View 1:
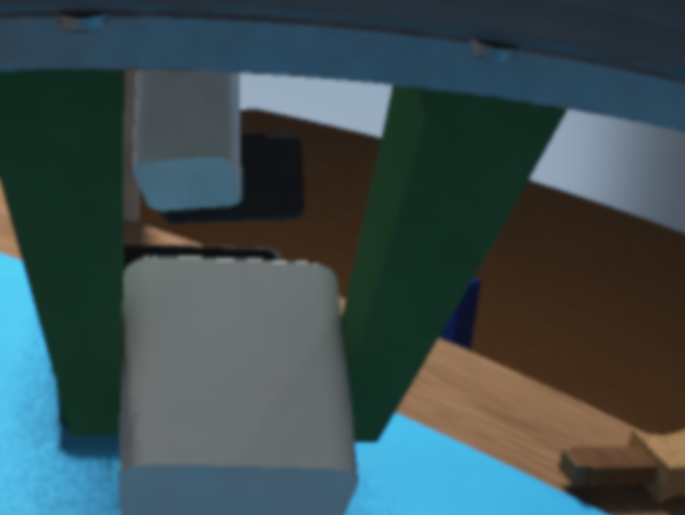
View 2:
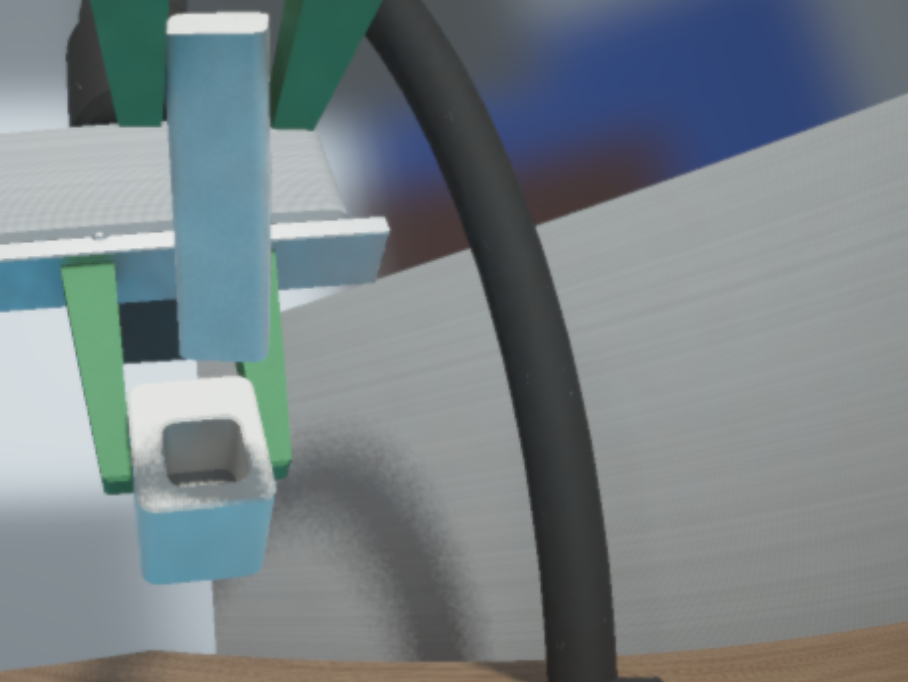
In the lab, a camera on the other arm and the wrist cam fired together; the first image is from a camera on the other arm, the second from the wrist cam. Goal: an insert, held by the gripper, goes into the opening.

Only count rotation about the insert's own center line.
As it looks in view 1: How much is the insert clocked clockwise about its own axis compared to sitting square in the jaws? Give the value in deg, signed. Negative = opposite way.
-10
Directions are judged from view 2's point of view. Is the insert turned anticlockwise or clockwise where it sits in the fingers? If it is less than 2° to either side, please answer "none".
clockwise
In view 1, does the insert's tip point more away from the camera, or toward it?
toward
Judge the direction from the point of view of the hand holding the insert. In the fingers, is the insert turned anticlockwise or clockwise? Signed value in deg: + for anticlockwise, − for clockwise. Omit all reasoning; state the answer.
-10
